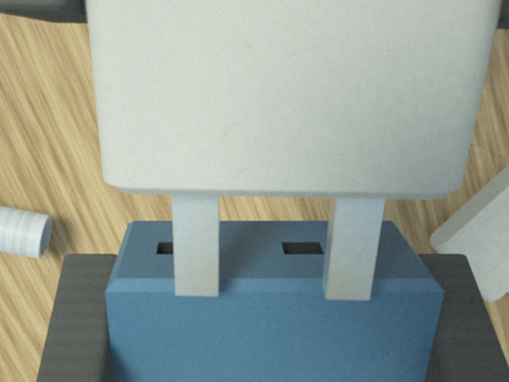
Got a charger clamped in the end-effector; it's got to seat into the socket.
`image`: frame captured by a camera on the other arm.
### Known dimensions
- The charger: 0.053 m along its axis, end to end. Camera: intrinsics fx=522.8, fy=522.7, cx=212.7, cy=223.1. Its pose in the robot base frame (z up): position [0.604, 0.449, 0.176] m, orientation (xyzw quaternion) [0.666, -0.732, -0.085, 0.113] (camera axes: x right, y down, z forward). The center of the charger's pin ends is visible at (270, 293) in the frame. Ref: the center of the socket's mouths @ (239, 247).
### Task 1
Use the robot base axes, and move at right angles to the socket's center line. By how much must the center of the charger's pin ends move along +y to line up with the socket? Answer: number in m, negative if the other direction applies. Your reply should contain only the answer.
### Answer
0.0031
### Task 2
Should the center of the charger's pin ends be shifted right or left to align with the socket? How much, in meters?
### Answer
left, 0.0053 m
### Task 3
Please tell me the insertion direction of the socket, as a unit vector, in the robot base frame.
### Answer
[-0.98, 0.08, -0.17]
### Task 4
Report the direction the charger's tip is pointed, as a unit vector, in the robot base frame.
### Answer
[-0.98, 0.08, -0.17]
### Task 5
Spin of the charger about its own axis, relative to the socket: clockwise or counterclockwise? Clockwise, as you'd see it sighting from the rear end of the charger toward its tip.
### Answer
clockwise
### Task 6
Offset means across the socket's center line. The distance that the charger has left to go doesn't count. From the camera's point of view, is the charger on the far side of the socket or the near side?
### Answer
The near side
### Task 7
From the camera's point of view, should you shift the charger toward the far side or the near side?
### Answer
The far side
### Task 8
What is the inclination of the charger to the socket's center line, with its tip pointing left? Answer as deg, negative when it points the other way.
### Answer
0.0
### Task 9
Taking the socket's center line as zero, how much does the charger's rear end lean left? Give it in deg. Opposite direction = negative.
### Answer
0.0
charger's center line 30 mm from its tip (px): (282, 91)
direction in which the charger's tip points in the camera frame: [0.00, 0.90, 0.43]
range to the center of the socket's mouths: 9.2 cm
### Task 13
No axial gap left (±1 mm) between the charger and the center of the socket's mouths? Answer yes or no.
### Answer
yes
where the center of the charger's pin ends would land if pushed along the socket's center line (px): (270, 293)
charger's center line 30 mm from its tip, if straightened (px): (282, 91)
